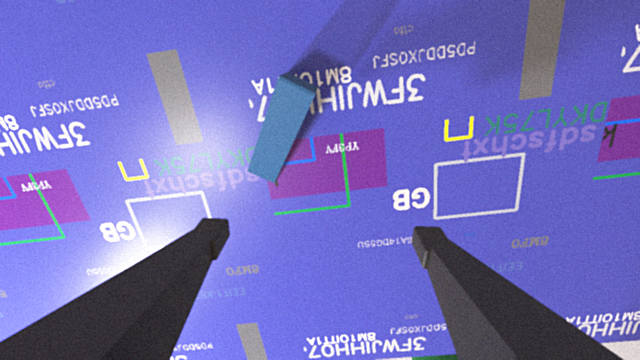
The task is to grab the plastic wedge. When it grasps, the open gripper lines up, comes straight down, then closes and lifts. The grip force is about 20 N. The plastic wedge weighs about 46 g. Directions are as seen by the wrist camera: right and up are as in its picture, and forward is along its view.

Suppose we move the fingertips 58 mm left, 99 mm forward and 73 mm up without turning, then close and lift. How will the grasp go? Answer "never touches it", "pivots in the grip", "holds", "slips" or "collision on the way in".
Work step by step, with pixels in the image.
Open fingertips: [190, 104] and [288, 108]
Their height above the table: 18 mm
Way in: a finger hits the plastic wedge at [299, 108].
Answer: collision on the way in

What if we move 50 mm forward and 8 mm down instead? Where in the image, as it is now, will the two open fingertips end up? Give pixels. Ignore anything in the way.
[257, 228] and [384, 233]

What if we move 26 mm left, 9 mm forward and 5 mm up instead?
[174, 213] and [343, 219]
